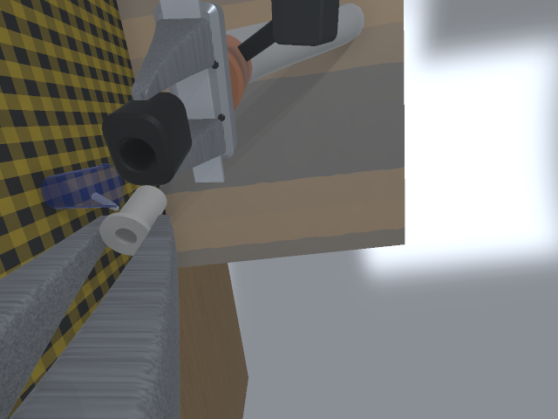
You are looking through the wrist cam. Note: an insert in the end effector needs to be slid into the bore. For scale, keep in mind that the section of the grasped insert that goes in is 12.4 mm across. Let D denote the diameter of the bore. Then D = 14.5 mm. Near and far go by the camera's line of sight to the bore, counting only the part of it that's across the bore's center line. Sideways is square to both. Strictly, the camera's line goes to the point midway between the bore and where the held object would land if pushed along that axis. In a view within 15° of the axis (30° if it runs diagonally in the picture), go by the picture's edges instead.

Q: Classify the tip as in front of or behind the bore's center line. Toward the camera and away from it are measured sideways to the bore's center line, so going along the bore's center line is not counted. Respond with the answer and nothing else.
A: Behind
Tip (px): [150, 199]
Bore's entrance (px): [137, 155]
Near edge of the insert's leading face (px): [159, 189]
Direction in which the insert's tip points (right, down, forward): [0.02, -0.57, 0.82]
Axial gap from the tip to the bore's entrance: 14 mm
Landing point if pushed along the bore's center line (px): [163, 180]
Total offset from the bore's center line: 14 mm
